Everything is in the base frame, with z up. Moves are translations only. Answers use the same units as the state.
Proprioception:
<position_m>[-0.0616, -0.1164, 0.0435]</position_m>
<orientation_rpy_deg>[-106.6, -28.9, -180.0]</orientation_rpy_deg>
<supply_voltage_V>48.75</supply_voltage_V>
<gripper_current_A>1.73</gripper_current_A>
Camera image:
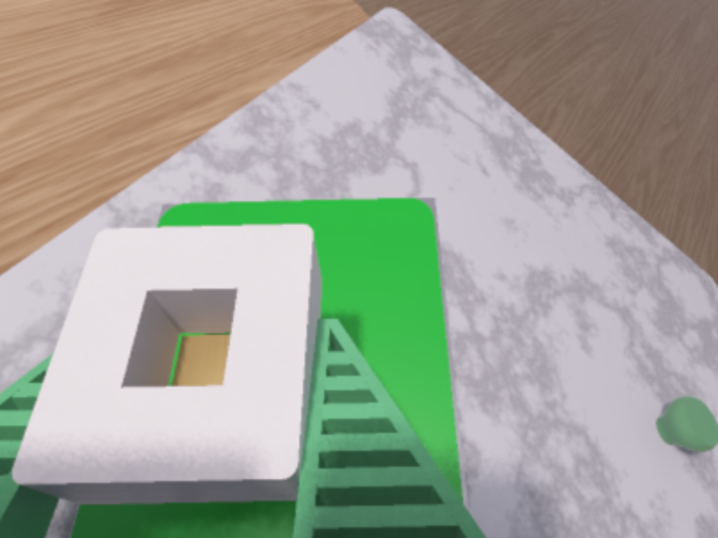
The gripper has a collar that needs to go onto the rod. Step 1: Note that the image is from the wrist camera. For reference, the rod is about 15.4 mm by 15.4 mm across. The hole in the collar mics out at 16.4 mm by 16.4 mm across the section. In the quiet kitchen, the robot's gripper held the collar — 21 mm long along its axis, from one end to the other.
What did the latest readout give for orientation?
[-106.6, -28.9, -180.0]

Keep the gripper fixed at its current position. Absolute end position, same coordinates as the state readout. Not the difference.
[-0.0616, -0.1164, 0.0435]
